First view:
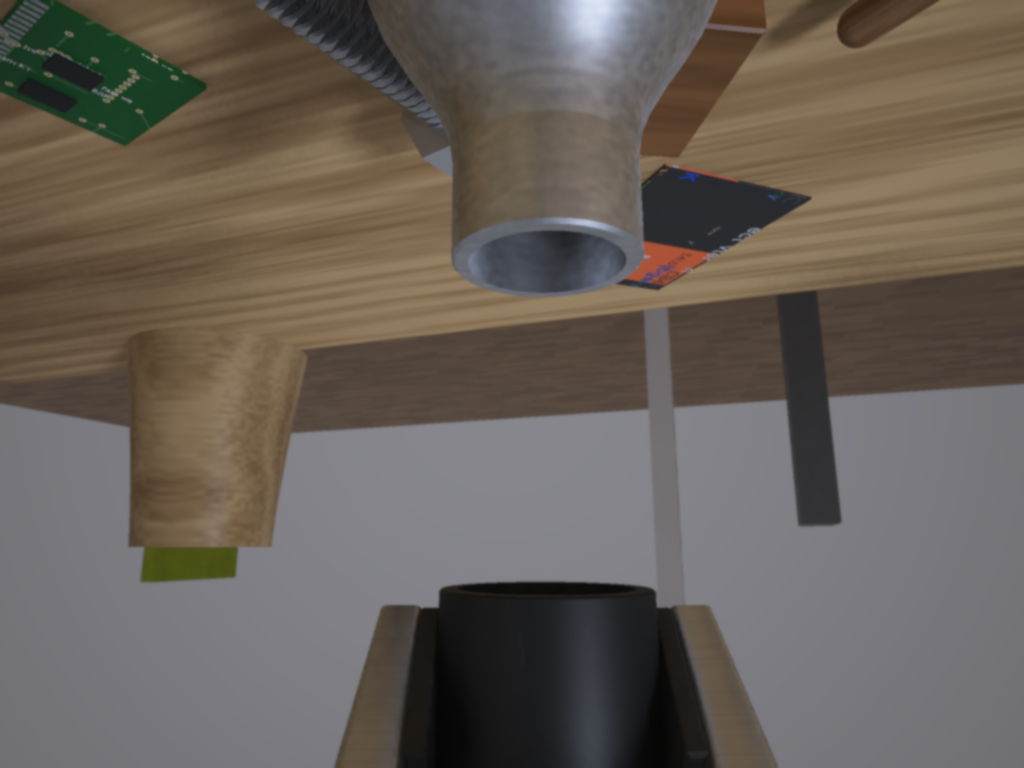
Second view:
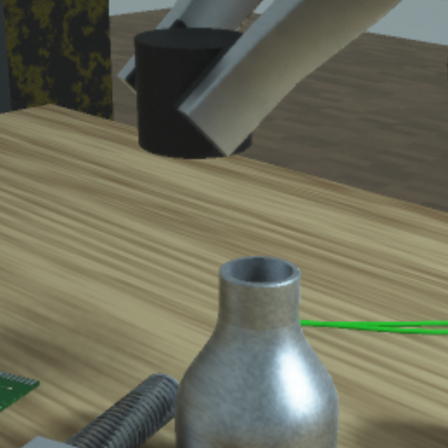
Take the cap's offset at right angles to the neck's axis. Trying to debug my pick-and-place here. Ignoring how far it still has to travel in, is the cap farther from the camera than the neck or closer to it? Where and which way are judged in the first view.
Farther
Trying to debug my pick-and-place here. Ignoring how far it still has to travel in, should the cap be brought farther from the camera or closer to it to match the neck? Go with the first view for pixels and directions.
Closer
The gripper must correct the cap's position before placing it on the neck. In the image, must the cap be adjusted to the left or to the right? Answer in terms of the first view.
To the right
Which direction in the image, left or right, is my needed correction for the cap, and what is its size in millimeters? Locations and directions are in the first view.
Right, 0.6 mm
